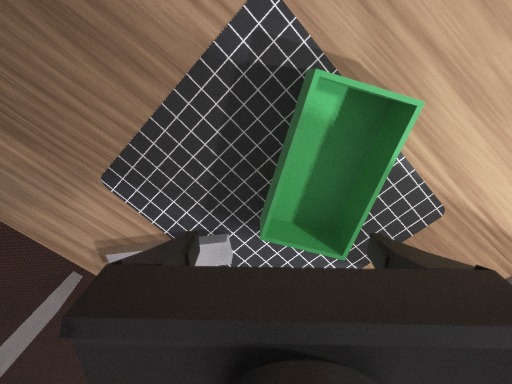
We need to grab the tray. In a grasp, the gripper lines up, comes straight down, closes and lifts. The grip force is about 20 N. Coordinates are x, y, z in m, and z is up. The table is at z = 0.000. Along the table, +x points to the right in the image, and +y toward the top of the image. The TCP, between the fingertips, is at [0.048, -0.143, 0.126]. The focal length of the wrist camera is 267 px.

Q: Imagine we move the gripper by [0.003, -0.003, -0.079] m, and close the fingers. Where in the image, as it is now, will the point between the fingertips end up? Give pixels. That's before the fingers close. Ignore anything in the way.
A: [280, 188]

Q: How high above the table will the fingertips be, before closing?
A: 0.047 m

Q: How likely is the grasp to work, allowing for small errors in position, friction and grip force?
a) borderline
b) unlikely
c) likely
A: b

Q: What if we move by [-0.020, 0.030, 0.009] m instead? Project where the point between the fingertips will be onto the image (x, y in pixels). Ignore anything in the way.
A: [241, 198]

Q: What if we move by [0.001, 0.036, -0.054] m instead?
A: [281, 149]

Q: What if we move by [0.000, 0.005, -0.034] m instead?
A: [279, 205]

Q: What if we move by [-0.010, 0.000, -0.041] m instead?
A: [263, 206]

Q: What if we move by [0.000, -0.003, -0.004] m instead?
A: [282, 242]

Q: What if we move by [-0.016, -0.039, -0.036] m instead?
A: [254, 258]

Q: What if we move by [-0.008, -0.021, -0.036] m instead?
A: [266, 237]

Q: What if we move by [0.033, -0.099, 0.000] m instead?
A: [325, 365]
